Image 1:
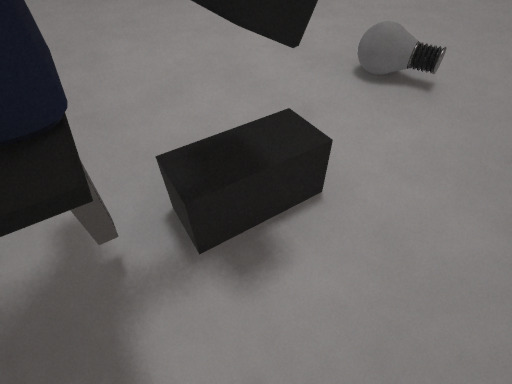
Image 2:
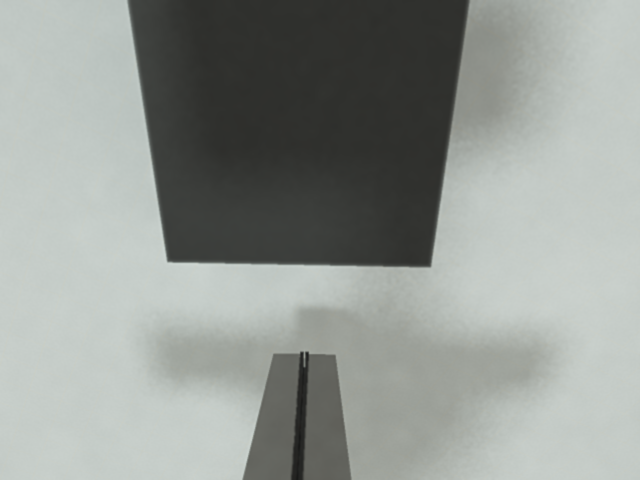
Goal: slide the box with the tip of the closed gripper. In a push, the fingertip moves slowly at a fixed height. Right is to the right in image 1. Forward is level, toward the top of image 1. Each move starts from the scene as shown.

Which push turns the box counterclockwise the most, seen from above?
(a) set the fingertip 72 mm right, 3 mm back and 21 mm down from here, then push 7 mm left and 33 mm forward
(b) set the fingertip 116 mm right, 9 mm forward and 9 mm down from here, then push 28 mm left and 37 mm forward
(b)

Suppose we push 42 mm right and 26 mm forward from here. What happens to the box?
It slides along with almost no turn.

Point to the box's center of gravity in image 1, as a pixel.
(247, 175)
